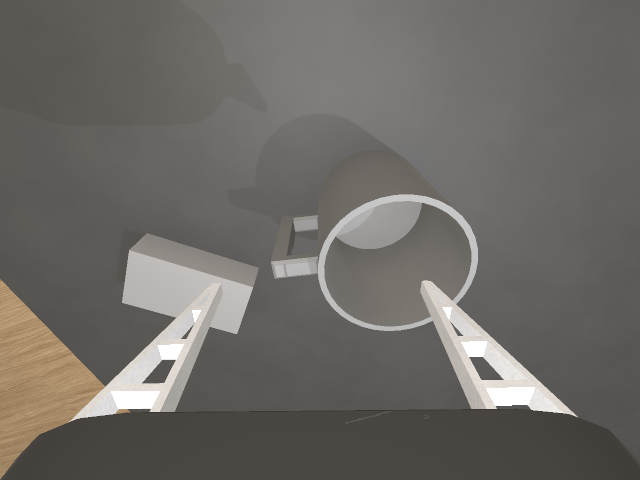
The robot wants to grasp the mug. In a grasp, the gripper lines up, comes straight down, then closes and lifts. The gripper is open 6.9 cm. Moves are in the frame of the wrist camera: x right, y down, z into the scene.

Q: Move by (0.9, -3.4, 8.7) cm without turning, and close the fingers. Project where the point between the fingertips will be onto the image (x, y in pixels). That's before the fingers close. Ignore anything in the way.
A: (335, 210)

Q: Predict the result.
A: It's held firmly, and lifts cleanly.
